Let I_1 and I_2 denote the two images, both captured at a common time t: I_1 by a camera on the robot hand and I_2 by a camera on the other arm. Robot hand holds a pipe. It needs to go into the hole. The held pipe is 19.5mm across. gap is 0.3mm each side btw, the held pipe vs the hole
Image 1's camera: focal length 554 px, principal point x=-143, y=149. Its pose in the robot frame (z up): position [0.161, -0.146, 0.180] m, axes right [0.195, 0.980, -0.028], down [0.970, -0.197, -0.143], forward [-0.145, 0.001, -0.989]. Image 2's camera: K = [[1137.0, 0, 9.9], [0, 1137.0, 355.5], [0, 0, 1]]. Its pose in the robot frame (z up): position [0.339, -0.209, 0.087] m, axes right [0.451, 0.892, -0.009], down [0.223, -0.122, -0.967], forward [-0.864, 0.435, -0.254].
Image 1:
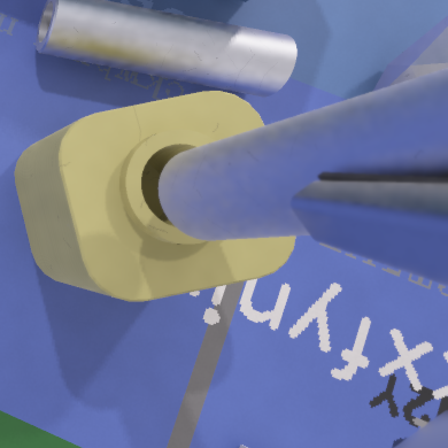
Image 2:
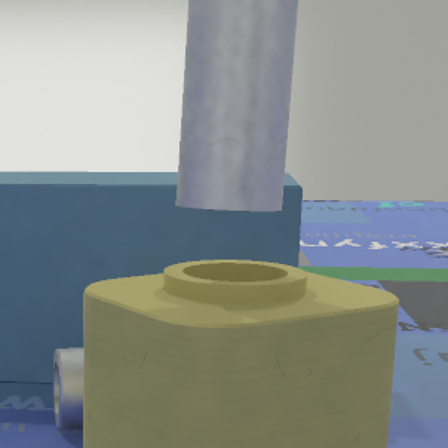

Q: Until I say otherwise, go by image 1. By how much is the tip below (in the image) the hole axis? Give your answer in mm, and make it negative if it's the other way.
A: 2.3

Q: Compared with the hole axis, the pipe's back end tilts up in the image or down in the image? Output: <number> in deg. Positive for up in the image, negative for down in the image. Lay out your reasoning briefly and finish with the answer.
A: Tip at x=203, y=194
30 mm back along its center line: x=325, y=171
If it were straight, that would be at x=315, y=182
The difference has a component of 9.3 px up in the image
At about 6.4 px/mm, that's 9.3 / 6.4 = 1.5 mm
Its back end leans asin(1.5 / 30) = 3° that way, so its tip points down in the image
Answer: 3

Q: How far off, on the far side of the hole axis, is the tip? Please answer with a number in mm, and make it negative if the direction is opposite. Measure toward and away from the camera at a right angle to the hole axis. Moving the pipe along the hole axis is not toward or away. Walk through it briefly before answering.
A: Image 1: tip at x=203, y=194, hole at x=184, y=185
Image 2: tip at x=228, y=207, hole at x=234, y=271
Let g be the gap along the axis, d the offset away from image 1's camera, and s the offset downward in image 1
s ≈ 2.3 mm
In image 1 it looks 3.2 mm out along the axis: 0.49 g + 0.87 d - 0.01 s = 3.2
In image 2 it looks 12.0 mm out along the axis: 0.98 g + 0.1 d - 0.15 s = 12.0
Solving: g = 13.0 mm, d = -3.6 mm
Answer: -3.6

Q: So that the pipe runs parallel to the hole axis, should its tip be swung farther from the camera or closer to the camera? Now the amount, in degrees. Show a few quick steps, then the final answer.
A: If it were straight, the pipe would be seen about 31° from end-on
It's seen about 34° from end-on
Its back end leans 34 - 31 = 3° farther from the camera, so its tip points closer to the camera
Answer: 3° farther
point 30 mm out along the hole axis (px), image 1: x=275, y=173
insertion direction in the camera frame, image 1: [0.03, 0.14, 0.99]
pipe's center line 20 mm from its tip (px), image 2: x=236, y=98
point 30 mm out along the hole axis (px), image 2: x=241, y=113
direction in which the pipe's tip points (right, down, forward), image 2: [-0.04, 0.98, 0.18]
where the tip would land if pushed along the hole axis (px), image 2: x=225, y=275
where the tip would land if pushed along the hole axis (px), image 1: x=171, y=197

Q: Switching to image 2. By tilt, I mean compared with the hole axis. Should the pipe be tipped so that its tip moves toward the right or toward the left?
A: Its tip should move toward the right.

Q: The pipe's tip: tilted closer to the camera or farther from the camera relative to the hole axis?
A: closer

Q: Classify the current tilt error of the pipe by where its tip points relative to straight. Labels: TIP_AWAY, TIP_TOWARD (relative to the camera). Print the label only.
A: TIP_TOWARD
